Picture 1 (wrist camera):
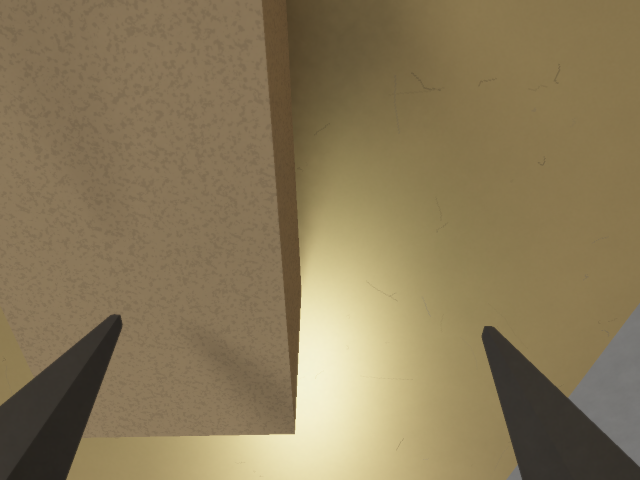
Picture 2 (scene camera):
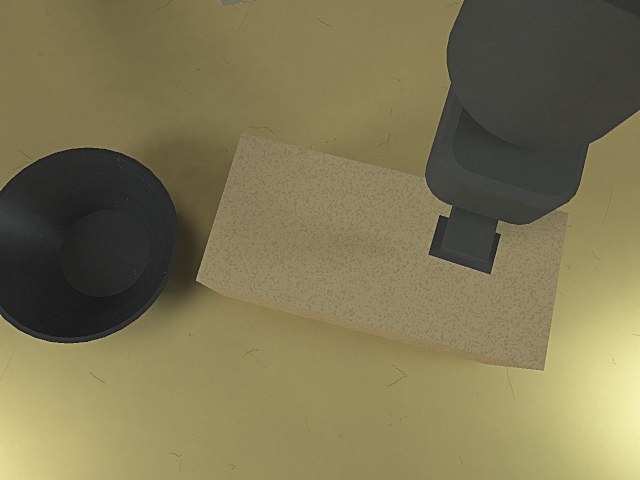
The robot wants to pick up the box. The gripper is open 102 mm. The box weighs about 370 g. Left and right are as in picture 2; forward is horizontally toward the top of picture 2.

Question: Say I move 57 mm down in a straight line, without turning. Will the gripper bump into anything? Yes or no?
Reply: Yes
